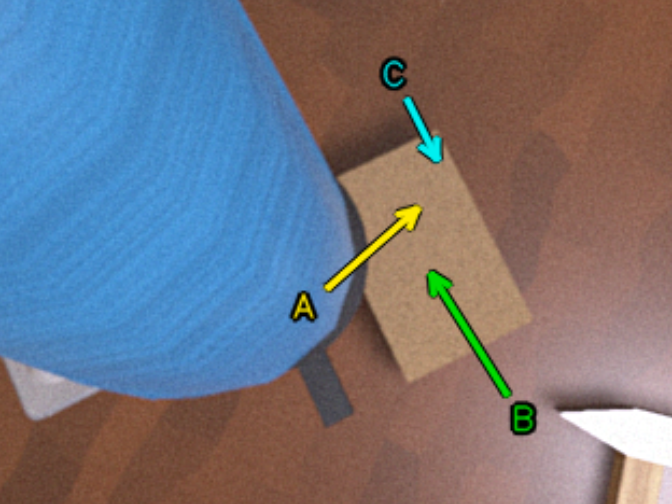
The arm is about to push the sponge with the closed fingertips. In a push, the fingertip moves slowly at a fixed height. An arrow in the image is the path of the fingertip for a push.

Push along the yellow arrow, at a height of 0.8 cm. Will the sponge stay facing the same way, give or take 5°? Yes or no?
No
